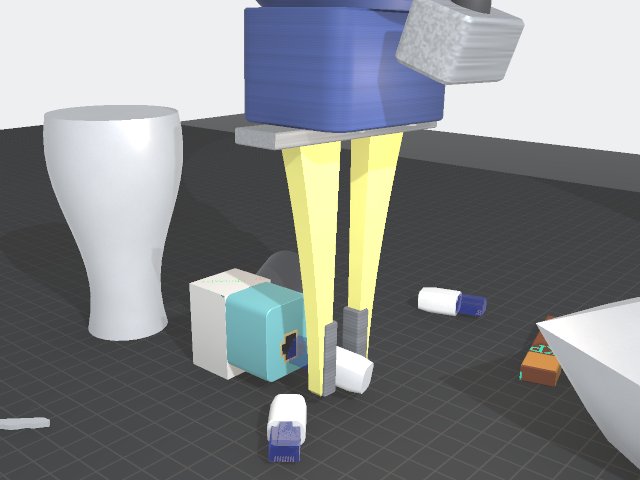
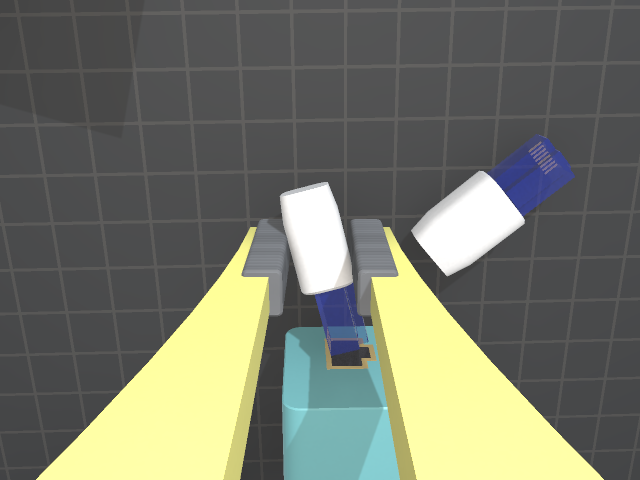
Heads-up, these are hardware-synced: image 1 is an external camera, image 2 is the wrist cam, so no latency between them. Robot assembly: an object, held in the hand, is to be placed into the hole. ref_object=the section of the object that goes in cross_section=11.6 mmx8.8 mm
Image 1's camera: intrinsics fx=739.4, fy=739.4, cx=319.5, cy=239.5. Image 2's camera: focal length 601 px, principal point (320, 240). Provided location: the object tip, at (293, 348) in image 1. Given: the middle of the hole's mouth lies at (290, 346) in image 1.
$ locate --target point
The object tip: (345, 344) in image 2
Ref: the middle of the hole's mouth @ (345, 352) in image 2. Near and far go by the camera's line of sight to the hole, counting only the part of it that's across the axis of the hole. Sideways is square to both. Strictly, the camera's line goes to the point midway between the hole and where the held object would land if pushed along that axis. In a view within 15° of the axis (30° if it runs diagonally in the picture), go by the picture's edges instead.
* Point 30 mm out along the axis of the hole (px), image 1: (341, 366)
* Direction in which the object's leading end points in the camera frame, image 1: [-0.88, -0.29, 0.38]
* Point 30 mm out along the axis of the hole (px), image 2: (347, 229)
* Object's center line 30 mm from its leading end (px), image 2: (312, 220)
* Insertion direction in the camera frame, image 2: [0.00, 0.95, 0.32]
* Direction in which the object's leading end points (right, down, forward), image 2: [0.25, 0.96, 0.16]
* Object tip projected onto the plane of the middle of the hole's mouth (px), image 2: (344, 351)
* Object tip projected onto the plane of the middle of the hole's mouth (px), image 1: (290, 347)
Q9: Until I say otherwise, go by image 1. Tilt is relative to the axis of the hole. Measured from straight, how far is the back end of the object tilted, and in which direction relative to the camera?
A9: 17°, away from the camera
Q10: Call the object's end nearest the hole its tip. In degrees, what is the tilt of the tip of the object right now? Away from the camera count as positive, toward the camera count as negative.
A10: -17°
